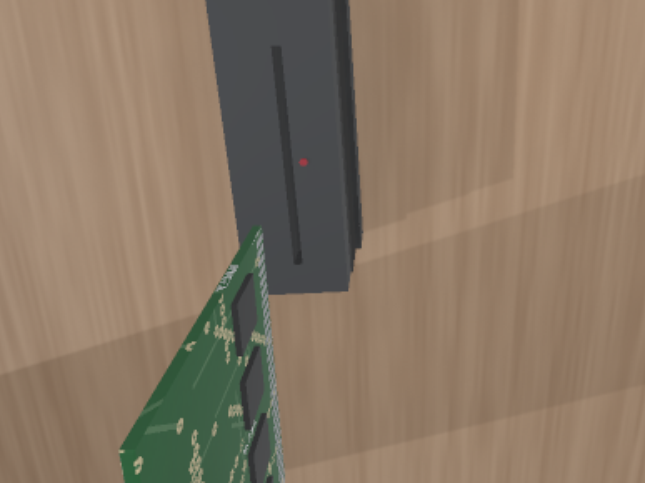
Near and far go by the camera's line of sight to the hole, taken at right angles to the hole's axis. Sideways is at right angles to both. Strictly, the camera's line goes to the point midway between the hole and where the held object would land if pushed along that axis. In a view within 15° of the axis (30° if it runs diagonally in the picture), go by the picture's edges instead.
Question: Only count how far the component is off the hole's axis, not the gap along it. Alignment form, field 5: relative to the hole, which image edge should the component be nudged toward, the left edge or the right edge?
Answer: Left edge
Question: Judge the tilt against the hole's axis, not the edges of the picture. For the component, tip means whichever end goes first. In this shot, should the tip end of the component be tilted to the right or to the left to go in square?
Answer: It should be tilted to the left.
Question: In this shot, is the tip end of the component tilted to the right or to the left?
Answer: It's tilted to the right.
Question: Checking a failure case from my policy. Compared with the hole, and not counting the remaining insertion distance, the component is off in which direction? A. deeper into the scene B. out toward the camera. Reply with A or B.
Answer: A
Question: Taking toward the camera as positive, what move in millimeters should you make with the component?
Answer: 24.5 mm
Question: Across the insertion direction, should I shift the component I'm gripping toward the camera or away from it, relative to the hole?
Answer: I should shift it toward the camera.
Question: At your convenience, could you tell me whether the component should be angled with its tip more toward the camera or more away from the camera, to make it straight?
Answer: Toward
